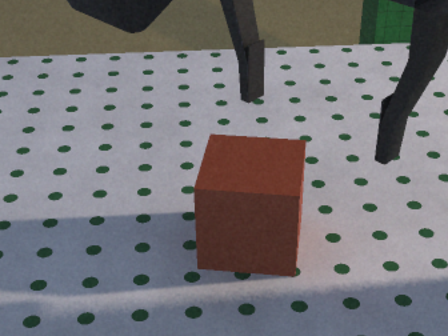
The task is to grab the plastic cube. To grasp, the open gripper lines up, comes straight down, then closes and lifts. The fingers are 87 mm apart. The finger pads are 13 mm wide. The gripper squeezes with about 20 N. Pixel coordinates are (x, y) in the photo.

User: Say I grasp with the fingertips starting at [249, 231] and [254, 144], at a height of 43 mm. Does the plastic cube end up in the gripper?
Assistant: Yes
